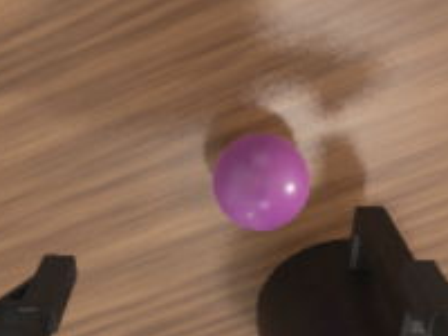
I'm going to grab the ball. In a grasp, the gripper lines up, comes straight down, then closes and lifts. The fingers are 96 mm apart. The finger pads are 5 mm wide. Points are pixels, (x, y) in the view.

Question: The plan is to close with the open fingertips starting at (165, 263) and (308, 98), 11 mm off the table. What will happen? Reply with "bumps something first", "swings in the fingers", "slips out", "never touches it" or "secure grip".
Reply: secure grip
